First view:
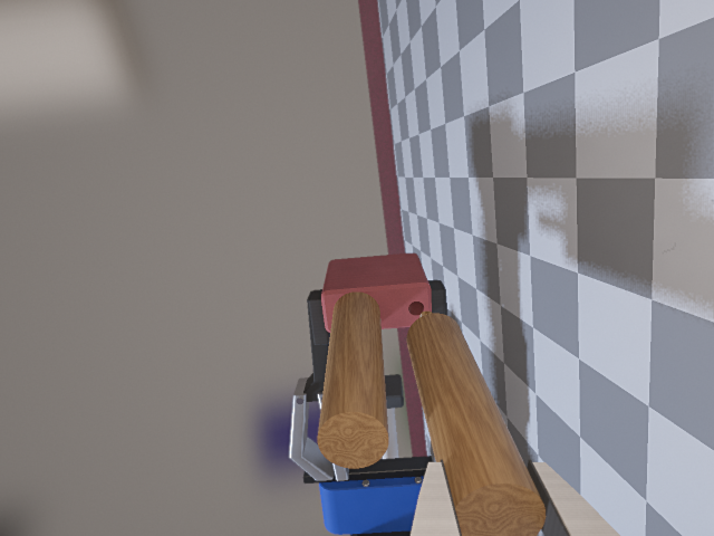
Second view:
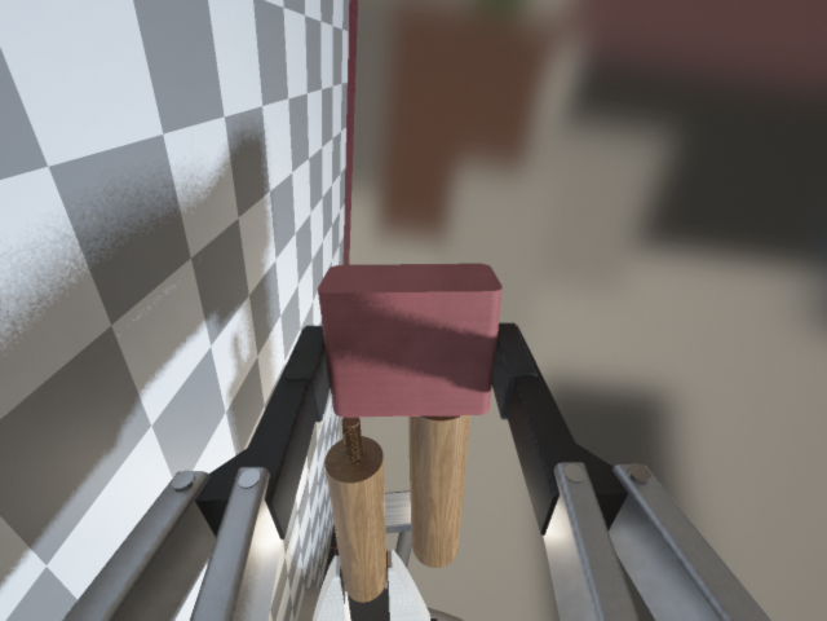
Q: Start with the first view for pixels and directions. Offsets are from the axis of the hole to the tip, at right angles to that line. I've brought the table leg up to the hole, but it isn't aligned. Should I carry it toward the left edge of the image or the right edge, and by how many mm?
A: The left edge, 4.0 mm
